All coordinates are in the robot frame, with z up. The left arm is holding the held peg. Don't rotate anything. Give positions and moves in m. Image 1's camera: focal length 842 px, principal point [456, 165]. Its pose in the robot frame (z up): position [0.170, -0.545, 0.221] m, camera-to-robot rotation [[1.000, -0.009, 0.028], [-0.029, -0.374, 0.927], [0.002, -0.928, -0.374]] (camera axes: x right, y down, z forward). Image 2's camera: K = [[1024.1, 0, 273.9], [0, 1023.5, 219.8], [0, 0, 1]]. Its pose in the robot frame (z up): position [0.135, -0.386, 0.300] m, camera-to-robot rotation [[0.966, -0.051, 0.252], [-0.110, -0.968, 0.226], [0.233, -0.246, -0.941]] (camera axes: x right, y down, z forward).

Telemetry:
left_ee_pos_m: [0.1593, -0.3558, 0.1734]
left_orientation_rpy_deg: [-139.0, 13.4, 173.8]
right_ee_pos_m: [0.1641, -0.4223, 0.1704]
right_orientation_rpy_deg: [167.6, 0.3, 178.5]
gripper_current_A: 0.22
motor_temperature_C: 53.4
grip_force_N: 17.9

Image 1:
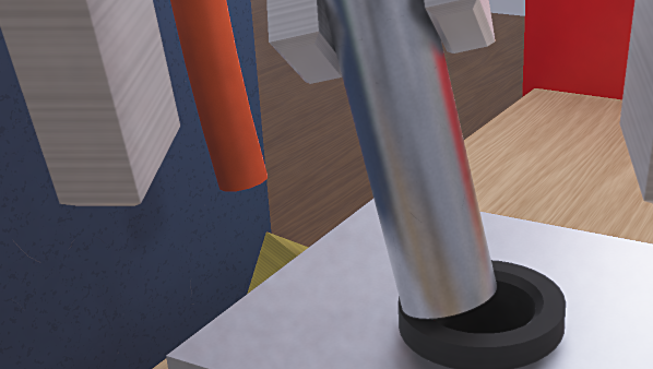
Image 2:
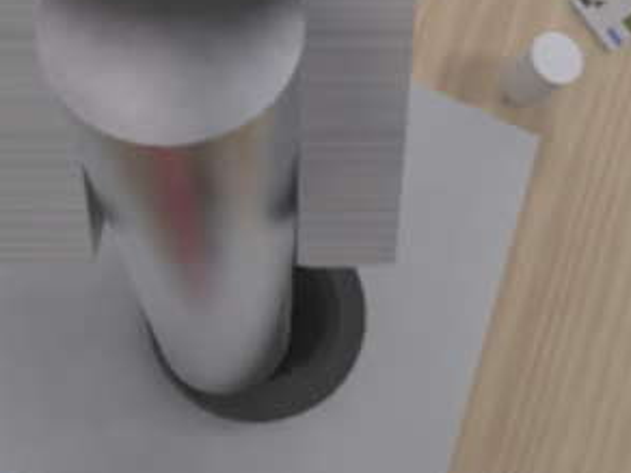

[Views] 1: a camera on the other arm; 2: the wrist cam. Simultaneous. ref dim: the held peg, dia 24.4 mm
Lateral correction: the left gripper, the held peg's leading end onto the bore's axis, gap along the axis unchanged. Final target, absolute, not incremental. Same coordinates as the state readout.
[0.1678, -0.3518, 0.1734]

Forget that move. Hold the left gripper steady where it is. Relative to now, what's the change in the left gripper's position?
[0.0000, 0.0000, 0.0000]
